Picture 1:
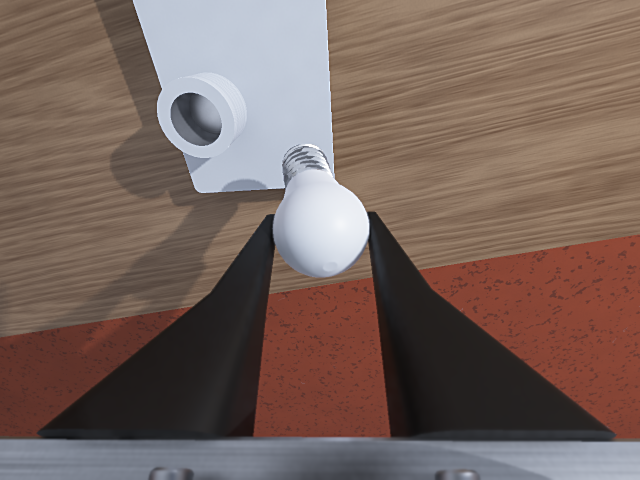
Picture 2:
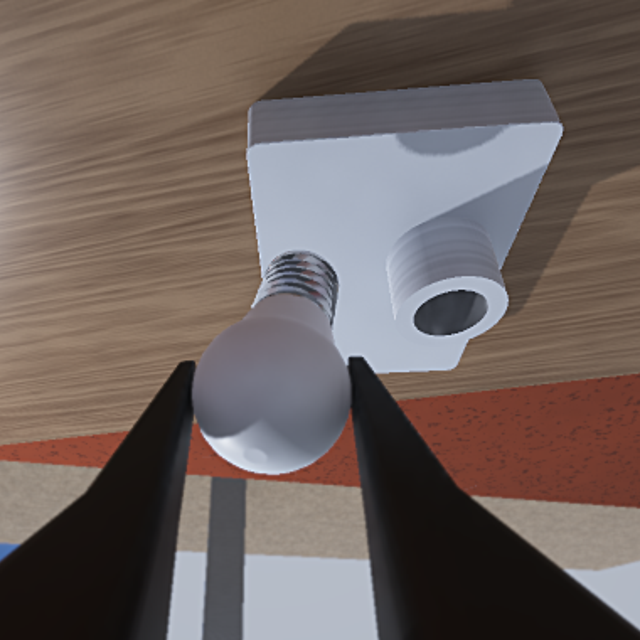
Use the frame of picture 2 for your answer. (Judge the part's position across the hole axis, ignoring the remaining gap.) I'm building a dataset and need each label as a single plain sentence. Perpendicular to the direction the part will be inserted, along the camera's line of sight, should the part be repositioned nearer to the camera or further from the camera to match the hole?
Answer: It should be repositioned further from the camera.

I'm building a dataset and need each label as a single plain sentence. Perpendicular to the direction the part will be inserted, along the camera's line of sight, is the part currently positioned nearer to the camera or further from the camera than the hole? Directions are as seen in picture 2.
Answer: It is positioned nearer to the camera.

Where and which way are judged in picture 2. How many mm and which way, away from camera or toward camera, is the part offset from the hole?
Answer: 24.0 mm toward the camera.

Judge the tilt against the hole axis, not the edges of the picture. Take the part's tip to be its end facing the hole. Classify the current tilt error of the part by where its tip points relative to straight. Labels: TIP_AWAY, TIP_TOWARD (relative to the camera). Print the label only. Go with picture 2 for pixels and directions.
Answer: TIP_AWAY

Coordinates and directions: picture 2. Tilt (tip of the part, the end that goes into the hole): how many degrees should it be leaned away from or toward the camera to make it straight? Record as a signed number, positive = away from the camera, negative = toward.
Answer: -16°

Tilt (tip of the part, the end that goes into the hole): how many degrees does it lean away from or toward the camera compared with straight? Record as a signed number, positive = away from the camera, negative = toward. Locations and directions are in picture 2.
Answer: 16°

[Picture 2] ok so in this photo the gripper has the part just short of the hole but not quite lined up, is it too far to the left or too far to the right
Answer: too far to the left

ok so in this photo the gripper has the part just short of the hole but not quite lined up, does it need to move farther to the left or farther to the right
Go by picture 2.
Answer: farther to the right

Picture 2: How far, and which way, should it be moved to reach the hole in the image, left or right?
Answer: 32.3 mm right

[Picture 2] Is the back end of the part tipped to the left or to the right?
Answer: left

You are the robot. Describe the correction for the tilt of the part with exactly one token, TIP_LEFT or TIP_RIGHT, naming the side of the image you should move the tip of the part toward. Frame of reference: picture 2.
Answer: TIP_LEFT
